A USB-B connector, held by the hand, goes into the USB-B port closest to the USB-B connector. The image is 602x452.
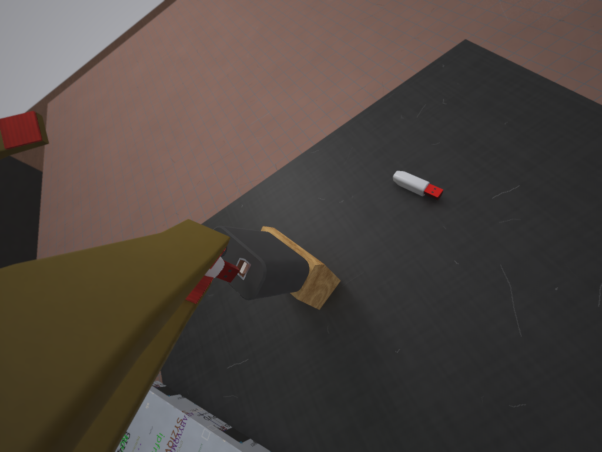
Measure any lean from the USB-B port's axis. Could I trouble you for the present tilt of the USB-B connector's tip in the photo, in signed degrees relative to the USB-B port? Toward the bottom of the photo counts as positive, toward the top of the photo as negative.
+20°
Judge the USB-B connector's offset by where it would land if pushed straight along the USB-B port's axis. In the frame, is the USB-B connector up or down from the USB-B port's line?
It's down from the line in the frame.
